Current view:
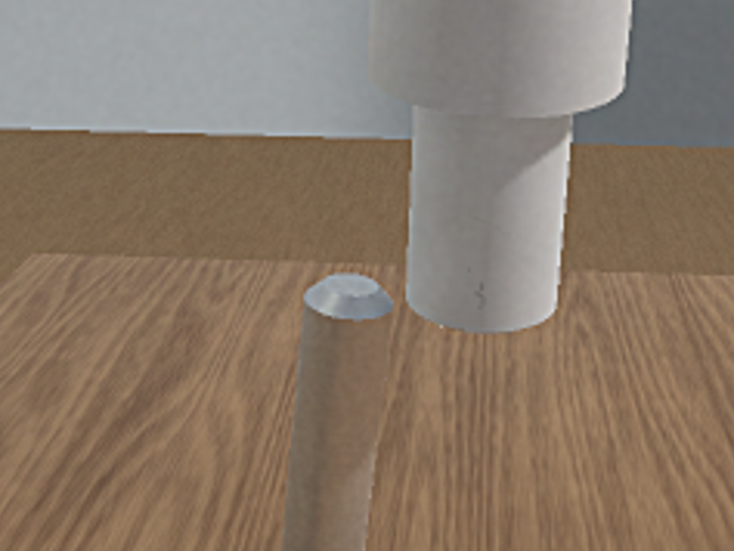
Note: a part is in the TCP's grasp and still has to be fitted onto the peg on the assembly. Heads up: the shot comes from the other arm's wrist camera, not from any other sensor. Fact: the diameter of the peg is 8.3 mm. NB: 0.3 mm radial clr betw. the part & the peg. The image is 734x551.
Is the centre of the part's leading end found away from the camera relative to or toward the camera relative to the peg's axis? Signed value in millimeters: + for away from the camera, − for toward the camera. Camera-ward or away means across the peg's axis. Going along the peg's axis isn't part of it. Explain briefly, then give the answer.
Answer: Leading end at (480,301), peg at (350,284)
Gap along the axis ≈ 0.6 mm
Pushed straight on, it lands at (479,307)
Its miss has a component of 7.4 px toward the camera
Scale that way ≈ 4.48 px/mm
Offset = 7.4 / 4.48 = 1.7 mm
So: -1.7

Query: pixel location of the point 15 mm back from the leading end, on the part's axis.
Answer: (491,144)

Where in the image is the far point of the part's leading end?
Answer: (482,270)

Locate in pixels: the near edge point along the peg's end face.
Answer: (348,295)

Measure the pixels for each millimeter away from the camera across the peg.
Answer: 4.5

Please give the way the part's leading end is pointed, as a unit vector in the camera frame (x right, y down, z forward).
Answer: [-0.02, 0.89, 0.46]

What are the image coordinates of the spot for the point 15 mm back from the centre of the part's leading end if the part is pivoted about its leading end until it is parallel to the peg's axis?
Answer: (503,143)

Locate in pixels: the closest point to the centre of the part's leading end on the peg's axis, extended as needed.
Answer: (351,278)

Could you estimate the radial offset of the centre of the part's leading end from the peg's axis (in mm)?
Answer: 12.0
